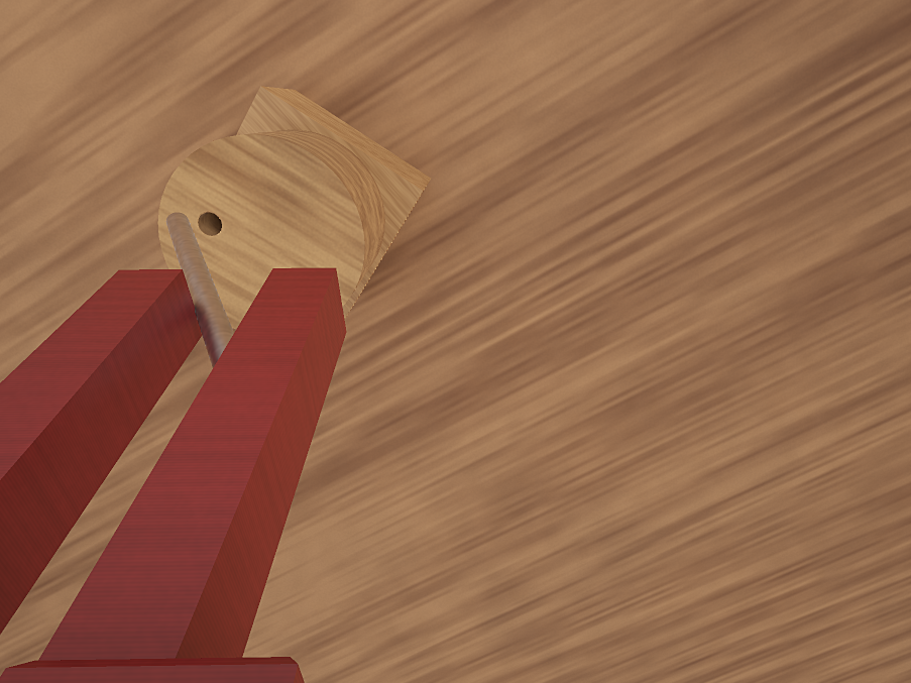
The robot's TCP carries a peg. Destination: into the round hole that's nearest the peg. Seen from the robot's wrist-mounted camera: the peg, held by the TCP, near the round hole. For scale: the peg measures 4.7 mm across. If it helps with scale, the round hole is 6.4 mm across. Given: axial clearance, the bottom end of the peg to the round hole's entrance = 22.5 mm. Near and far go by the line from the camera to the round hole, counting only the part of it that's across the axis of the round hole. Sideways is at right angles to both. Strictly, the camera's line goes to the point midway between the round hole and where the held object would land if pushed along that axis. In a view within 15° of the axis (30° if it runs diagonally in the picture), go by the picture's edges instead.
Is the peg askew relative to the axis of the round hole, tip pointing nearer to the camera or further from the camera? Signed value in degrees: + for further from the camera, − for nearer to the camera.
25
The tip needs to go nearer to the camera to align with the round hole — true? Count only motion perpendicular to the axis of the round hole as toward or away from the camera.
No
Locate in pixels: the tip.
[177, 221]
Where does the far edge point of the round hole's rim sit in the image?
[199, 228]
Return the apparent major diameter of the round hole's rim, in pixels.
25
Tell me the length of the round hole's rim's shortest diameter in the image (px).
22
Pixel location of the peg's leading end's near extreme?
[186, 215]
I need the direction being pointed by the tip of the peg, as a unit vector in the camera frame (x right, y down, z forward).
[-0.51, -0.47, 0.73]
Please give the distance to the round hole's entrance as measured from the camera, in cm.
17.8 cm
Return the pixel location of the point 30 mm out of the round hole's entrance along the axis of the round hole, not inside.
[151, 249]
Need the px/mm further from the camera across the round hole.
3.5
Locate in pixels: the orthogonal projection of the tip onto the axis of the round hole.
[168, 242]
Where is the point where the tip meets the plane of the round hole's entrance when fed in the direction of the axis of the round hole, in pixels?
[217, 206]
